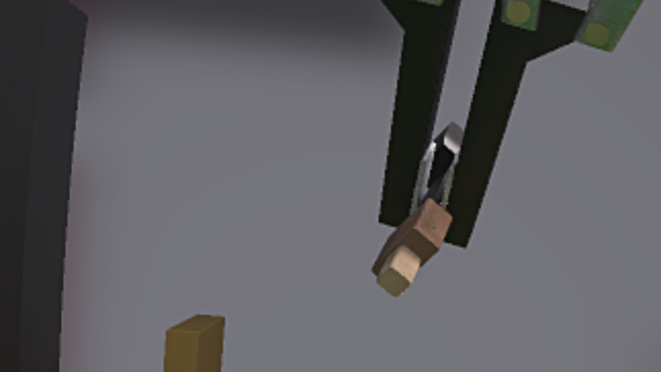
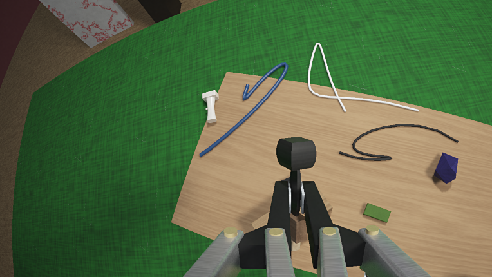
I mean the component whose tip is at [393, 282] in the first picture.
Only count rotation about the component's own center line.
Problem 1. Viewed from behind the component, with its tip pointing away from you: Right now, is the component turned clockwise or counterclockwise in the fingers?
Counterclockwise
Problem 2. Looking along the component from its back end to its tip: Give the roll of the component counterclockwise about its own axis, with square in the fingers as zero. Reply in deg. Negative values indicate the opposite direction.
28
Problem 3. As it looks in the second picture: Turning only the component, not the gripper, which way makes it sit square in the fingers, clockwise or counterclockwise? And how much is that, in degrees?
28° clockwise
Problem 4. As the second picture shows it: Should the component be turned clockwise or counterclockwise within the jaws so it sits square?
Clockwise
